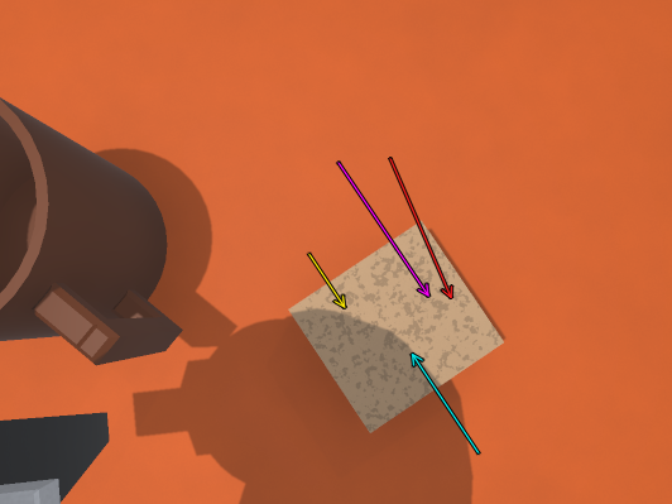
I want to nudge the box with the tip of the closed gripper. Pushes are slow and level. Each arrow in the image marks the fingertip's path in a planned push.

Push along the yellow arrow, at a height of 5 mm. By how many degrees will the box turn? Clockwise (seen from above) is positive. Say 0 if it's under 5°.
-13
